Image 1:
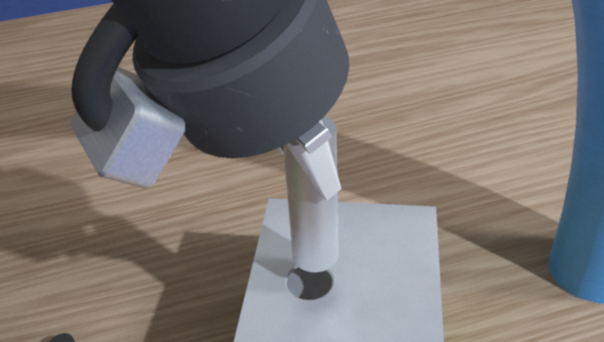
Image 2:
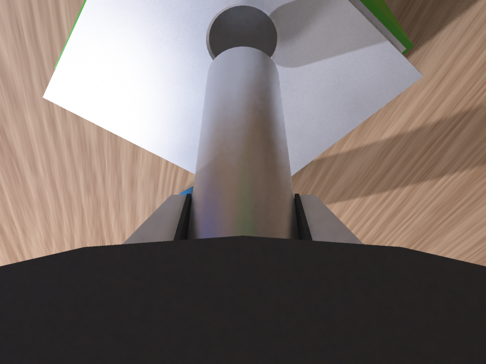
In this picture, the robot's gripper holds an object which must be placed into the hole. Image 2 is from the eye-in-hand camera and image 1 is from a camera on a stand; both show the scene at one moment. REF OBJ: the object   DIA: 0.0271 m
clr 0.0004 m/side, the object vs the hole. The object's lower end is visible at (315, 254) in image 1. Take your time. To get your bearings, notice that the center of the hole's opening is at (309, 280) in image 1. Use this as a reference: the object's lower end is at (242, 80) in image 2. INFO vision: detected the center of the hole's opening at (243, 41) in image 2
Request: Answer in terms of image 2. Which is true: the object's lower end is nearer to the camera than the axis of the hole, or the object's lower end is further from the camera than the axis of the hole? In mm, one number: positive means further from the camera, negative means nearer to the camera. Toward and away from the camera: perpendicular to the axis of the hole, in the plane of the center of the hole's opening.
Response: 5.1

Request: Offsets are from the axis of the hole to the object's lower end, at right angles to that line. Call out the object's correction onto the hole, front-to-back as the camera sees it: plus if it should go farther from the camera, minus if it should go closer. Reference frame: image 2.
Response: -5.1 mm
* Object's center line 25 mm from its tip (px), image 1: (313, 224)
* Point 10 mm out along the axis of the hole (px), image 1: (308, 269)
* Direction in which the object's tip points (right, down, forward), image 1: [0.05, 0.77, 0.64]
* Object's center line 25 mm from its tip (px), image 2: (242, 122)
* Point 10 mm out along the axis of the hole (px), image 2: (243, 54)
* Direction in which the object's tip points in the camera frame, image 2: [0.00, -0.74, 0.67]
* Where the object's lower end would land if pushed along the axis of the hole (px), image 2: (242, 53)
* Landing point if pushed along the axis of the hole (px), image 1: (316, 277)

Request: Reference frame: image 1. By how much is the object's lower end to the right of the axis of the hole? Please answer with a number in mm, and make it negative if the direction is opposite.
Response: 4.4

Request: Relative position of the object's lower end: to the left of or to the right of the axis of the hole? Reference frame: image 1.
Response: Right
